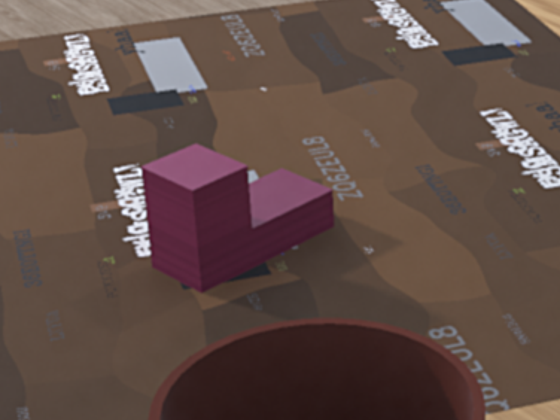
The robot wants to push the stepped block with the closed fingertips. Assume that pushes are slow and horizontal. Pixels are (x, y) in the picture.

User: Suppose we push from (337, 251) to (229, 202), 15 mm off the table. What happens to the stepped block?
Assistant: It slides, and turns counterclockwise by about 35° (seen from above).
